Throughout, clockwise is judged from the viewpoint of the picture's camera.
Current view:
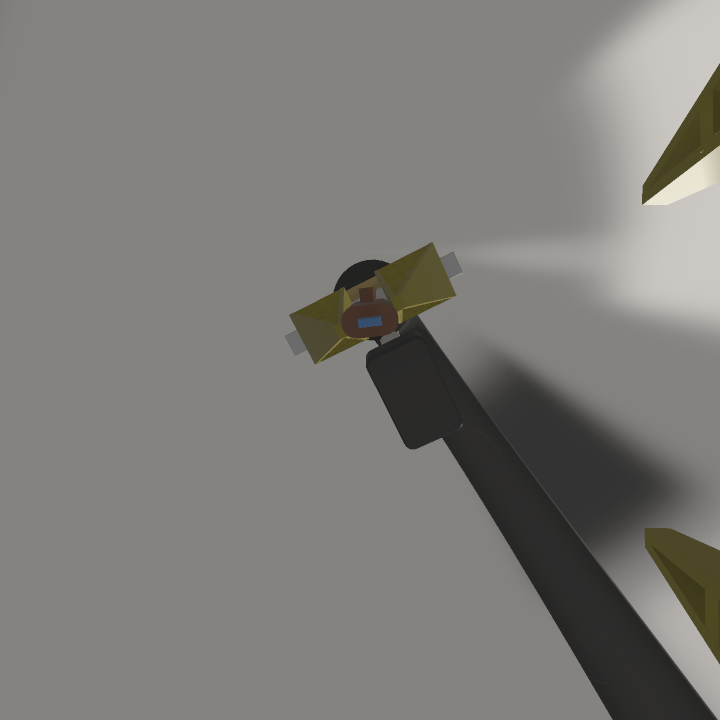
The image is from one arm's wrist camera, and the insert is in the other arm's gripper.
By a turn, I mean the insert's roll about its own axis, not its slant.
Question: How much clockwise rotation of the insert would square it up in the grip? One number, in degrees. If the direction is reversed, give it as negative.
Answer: -19.4
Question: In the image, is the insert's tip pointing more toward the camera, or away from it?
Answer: Toward
